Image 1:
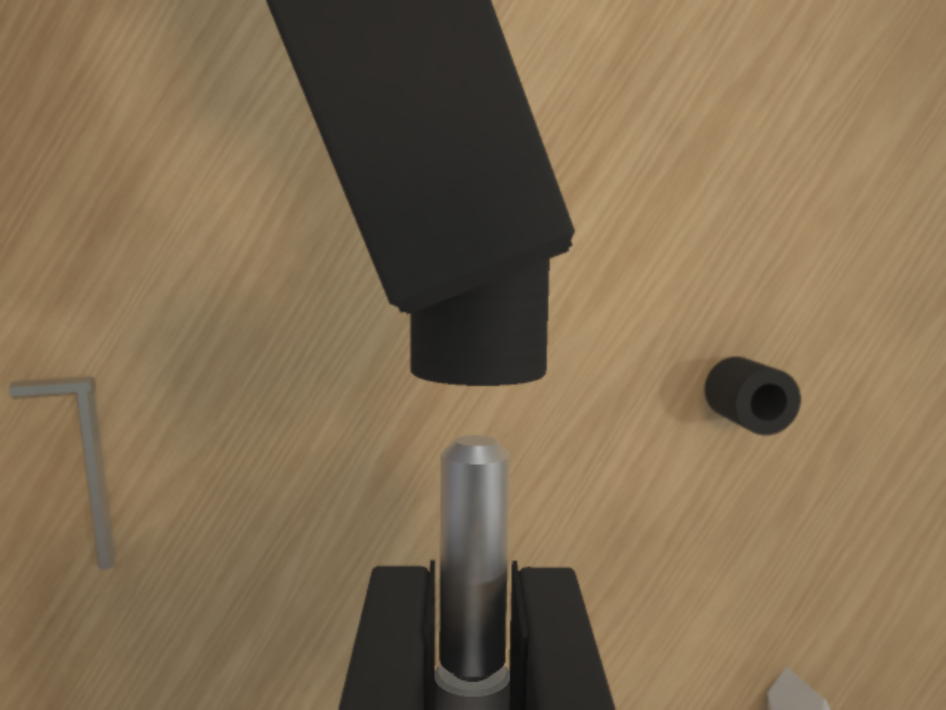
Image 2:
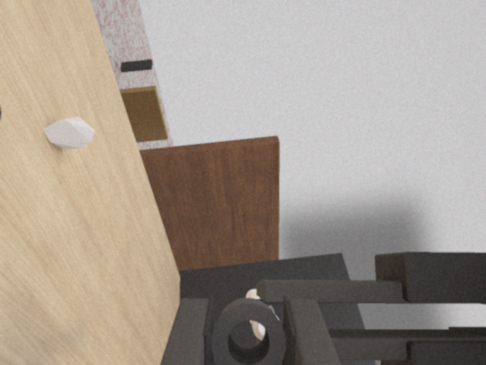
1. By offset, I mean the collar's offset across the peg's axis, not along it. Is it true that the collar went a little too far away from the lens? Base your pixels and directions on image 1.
Yes
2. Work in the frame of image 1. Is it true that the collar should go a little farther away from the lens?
No
